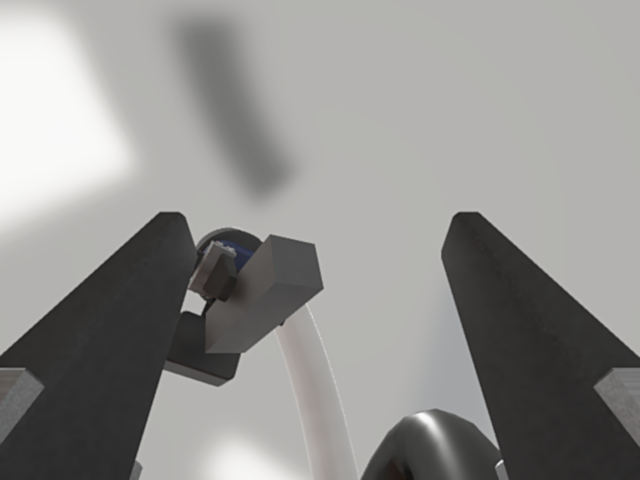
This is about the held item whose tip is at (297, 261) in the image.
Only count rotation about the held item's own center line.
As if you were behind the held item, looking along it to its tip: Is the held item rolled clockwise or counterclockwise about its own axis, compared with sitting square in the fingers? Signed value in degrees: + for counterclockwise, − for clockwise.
-18

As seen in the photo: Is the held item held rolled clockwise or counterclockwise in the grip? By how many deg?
18° counterclockwise

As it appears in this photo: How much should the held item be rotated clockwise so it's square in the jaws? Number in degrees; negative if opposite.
+18
